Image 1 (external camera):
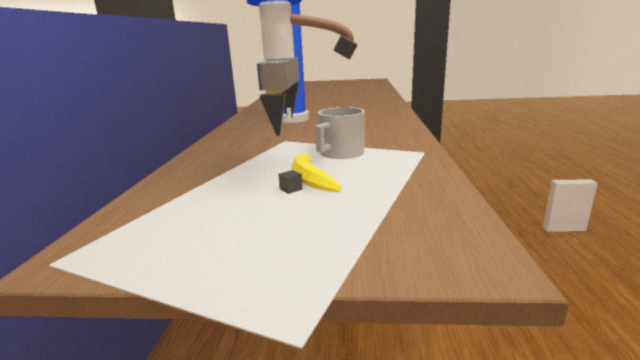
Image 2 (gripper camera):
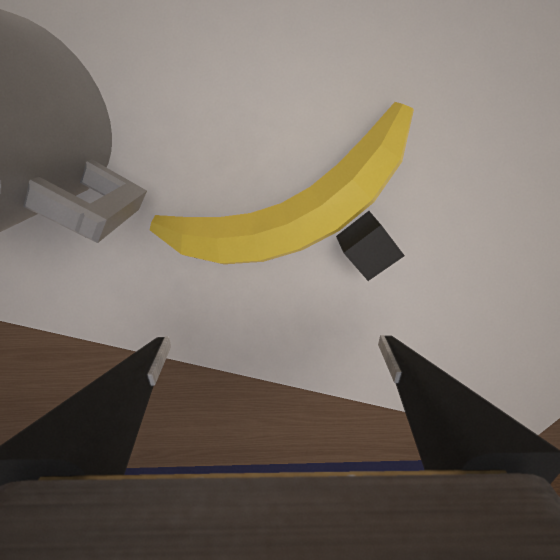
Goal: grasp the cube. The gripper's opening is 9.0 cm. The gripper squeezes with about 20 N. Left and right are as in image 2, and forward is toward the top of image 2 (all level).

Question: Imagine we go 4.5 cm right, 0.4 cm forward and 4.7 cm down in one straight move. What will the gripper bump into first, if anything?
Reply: Nothing
